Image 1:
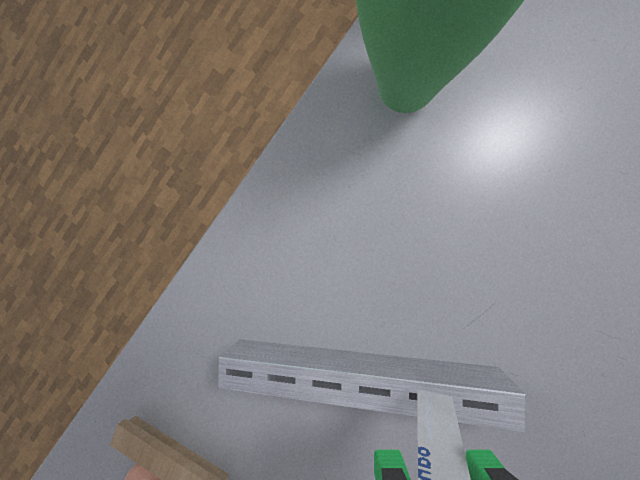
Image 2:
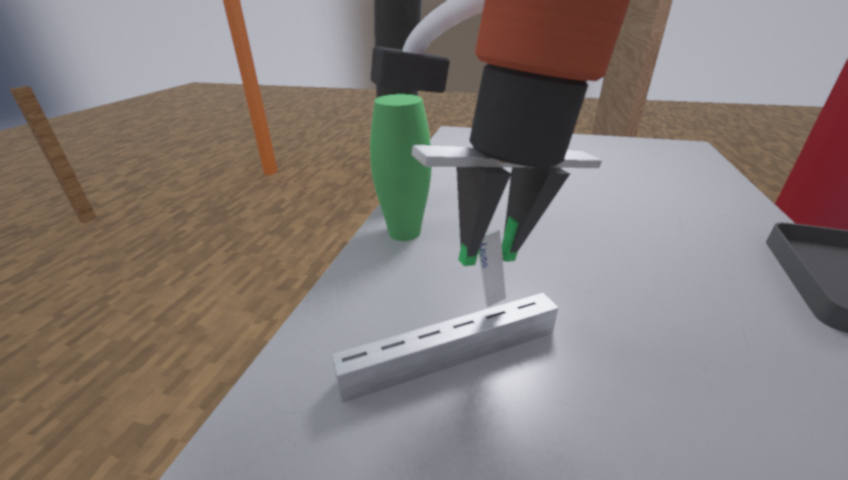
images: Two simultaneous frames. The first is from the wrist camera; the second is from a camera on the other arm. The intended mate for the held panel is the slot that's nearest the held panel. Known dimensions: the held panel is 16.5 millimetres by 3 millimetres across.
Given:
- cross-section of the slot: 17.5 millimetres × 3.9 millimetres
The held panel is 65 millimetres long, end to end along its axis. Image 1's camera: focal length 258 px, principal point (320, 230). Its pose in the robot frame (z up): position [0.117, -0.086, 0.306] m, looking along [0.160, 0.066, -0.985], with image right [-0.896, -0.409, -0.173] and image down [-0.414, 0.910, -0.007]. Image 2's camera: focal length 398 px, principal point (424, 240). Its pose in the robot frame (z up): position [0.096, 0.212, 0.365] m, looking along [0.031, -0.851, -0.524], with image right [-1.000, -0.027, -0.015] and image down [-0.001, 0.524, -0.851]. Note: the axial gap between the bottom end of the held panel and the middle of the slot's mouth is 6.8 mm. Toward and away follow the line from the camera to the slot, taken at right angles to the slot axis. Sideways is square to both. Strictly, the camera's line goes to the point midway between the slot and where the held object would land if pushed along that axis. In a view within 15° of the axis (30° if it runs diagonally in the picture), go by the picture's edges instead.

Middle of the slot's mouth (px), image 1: (425, 398)
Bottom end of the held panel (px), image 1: (434, 395)
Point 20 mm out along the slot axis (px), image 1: (435, 425)
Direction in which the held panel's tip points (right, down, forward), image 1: [0.35, 0.01, 0.94]
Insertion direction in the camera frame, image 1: [0.17, 0.01, 0.98]
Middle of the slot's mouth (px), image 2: (496, 314)
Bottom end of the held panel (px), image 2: (495, 302)
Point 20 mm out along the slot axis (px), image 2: (498, 294)
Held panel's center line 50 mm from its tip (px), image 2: (490, 250)
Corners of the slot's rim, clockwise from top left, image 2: (484, 316), (504, 310), (507, 313), (487, 319)
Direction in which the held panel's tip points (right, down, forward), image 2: [0.18, 0.80, 0.57]
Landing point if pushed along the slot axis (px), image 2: (495, 308)
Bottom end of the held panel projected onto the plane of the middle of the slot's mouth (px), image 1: (431, 387)
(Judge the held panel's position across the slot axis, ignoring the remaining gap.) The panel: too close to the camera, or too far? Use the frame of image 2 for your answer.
Too far
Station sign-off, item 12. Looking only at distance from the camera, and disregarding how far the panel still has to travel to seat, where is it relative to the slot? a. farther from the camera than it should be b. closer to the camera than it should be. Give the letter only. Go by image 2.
a
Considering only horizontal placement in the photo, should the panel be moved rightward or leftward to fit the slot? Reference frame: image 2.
It should be moved rightward.
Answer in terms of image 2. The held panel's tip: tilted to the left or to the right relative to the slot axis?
Right
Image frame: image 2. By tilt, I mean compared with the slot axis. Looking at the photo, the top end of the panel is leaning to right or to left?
left
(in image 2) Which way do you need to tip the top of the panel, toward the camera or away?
away
